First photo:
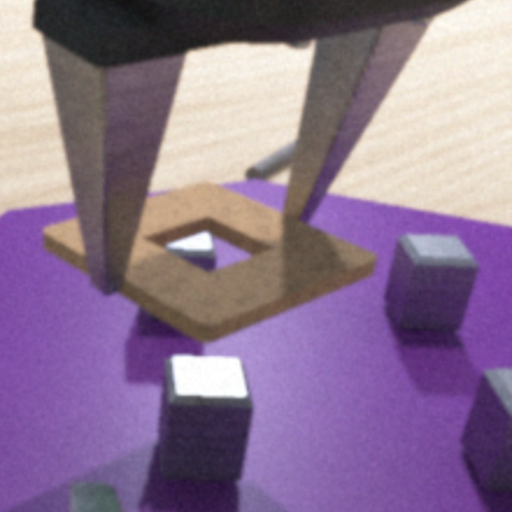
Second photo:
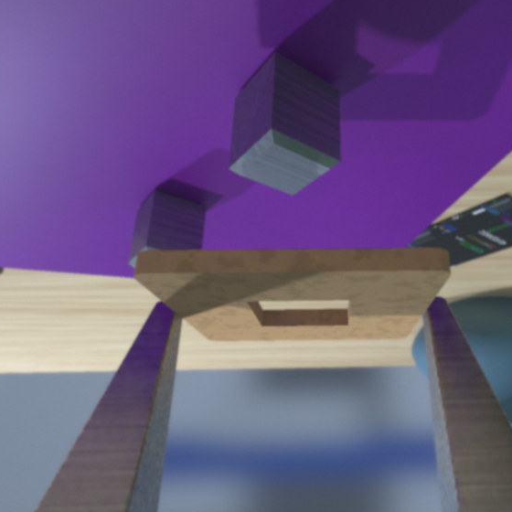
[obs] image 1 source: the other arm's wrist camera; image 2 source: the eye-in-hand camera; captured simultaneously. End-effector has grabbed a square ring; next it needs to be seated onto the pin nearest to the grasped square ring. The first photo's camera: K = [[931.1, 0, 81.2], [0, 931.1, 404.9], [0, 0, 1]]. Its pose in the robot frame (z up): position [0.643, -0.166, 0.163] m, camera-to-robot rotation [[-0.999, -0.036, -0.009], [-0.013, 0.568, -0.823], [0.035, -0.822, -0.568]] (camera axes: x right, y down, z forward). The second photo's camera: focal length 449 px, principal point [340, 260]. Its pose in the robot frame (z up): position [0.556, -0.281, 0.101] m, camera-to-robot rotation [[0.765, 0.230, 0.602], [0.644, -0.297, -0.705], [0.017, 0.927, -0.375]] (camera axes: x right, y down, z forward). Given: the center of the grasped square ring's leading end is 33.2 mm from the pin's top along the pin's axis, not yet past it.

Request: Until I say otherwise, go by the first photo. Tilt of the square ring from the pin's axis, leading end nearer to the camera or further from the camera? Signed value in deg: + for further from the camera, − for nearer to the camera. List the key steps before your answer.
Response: If it were straight, the square ring would be seen about 65° from end-on
It's seen about 65° from end-on
Its tail end leans 65 - 65 = 0°
Answer: 0

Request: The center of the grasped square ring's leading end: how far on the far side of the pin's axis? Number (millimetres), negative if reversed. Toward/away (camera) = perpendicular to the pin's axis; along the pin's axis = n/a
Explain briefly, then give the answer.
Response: The first photo: leading end at [205, 260], pin at [208, 375]
The second photo: leading end at [302, 296], pin at [284, 171]
Let g be the gap along the axis, d the offset away from the first photo's camera, and s the offset to the right in the first photo
s ≈ -4.1 mm
In the first photo it looks 26.3 mm out along the axis: 0.85 g + 0.53 d + 0.01 s = 26.3
In the second photo it looks 5.3 mm across the axis (right is positive): -0.66 d - 0.75 s = 5.3
Solving: g = 33.1 mm, d = -3.4 mm
Answer: -3.4
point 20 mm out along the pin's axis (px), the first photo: [217, 306]
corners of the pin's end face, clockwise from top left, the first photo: [173, 357], [237, 359], [246, 395], [177, 392]
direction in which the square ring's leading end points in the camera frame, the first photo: [-0.03, 0.82, 0.57]
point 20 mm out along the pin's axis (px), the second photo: [281, 242]
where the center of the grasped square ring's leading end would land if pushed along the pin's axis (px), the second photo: [304, 173]
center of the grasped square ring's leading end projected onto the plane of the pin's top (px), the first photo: [191, 380]
